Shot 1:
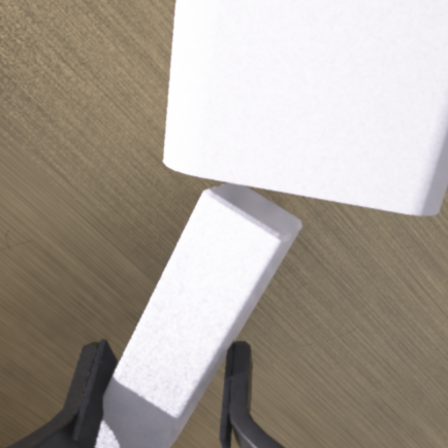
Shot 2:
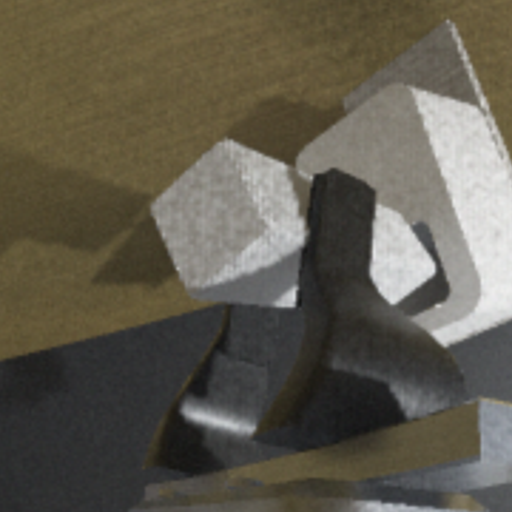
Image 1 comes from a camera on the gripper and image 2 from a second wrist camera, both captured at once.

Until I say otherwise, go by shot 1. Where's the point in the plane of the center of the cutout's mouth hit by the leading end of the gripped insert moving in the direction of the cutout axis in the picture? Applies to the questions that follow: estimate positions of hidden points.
(265, 163)

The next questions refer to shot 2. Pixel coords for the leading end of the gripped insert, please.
(388, 262)

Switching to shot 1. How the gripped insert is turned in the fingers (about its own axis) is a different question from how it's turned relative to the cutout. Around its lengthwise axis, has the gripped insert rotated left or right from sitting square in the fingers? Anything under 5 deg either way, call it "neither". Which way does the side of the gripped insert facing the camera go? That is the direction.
Left

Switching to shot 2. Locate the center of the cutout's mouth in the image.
(407, 272)

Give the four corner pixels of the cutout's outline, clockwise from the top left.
(366, 250), (424, 217), (452, 297), (390, 325)

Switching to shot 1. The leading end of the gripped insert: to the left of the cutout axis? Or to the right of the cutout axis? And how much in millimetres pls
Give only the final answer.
Left, 3 mm

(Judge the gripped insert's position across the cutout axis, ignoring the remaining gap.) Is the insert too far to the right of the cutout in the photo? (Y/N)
N

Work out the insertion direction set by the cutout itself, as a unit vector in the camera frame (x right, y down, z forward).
[0.18, -0.90, -0.40]

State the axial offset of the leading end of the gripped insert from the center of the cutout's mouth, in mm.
9 mm

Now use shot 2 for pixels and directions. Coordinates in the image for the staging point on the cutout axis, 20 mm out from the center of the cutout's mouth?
(354, 275)

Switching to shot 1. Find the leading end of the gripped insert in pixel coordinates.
(258, 206)

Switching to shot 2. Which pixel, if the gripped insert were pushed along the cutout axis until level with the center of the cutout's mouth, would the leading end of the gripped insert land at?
(411, 261)

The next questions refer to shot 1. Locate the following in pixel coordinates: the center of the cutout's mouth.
(278, 168)

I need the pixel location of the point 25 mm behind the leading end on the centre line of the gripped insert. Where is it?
(208, 297)

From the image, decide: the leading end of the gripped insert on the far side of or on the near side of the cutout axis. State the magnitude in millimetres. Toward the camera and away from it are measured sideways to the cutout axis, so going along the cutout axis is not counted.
Far side, 2 mm

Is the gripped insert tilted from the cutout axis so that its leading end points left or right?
Right

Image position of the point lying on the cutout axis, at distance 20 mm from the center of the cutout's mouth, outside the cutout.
(262, 257)

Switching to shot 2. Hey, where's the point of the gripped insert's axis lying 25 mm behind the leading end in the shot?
(343, 252)

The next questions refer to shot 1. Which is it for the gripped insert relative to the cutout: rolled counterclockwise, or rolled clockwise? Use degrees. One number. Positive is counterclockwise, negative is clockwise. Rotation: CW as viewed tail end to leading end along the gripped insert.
15

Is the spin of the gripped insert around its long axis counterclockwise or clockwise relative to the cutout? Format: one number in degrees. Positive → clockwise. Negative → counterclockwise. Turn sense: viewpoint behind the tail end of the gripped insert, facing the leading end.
-15

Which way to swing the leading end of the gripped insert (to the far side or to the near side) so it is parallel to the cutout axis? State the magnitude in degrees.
Near side, 1 deg

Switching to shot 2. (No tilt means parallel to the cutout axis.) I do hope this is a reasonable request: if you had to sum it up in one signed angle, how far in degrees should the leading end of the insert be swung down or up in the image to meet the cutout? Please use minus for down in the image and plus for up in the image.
+5°
